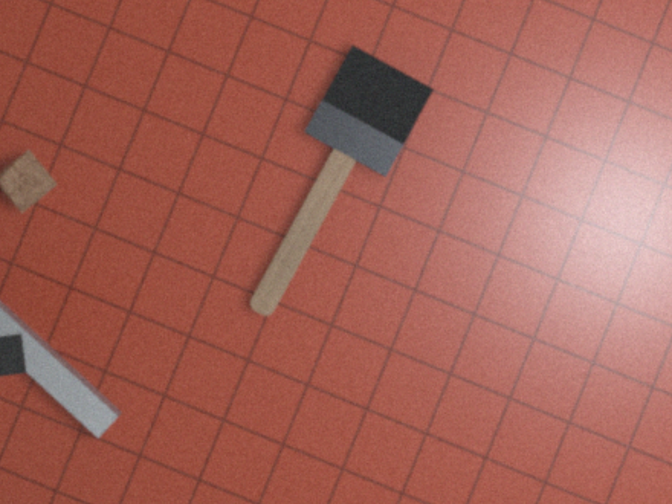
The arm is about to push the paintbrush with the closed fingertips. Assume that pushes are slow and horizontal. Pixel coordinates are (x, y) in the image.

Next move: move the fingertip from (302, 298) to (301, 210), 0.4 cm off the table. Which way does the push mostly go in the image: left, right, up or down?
up

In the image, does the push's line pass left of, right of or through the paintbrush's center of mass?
Left of it

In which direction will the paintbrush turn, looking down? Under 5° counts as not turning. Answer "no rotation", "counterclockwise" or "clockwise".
clockwise
